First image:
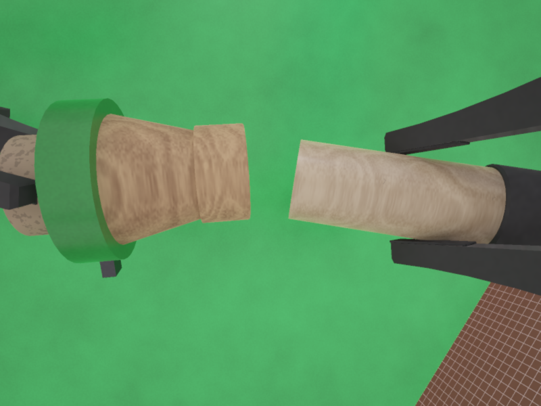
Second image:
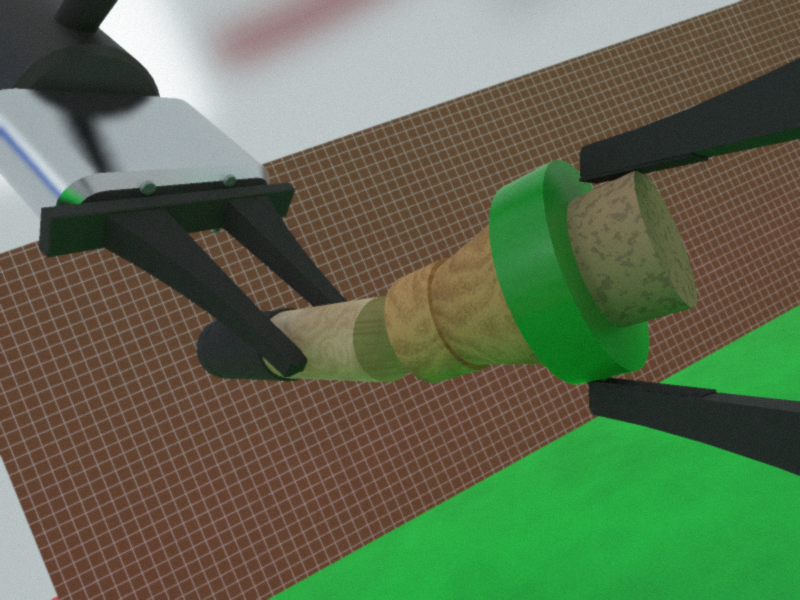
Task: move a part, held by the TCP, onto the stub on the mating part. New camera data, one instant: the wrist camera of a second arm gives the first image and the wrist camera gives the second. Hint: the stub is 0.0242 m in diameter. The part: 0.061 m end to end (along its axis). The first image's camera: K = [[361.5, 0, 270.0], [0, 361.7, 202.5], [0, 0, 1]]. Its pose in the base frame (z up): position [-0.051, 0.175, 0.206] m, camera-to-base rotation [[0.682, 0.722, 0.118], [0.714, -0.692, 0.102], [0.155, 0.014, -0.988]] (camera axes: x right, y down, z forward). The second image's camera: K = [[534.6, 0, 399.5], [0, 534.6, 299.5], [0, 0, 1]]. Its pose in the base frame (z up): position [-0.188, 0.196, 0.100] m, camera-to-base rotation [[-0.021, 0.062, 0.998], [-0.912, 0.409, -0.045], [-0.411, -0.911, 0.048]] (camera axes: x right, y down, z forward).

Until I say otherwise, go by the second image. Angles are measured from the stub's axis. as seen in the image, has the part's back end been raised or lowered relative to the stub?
it's been raised.

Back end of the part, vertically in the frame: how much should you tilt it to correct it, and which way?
13°, down

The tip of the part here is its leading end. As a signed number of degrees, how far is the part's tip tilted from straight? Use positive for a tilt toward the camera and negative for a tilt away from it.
+10°

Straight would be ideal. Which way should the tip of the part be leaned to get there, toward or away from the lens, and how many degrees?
Away from the lens, 10°
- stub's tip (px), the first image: [294, 179]
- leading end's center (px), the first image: [246, 171]
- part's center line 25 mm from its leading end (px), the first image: [161, 177]
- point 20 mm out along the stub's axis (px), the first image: [230, 169]
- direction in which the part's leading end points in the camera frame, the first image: [0.99, -0.07, 0.11]
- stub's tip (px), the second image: [388, 338]
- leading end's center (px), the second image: [422, 328]
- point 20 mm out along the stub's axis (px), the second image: [437, 335]
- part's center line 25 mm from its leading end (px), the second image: [504, 298]
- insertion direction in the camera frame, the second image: [-0.64, 0.09, 0.76]
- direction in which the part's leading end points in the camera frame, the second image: [-0.73, 0.32, 0.60]
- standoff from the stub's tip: 14.7 mm
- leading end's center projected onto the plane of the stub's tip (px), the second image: [386, 331]
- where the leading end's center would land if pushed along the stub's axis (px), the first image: [294, 179]

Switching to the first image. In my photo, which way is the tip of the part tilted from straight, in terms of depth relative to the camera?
Away from the camera

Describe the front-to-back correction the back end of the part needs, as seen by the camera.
Leaning away from the camera
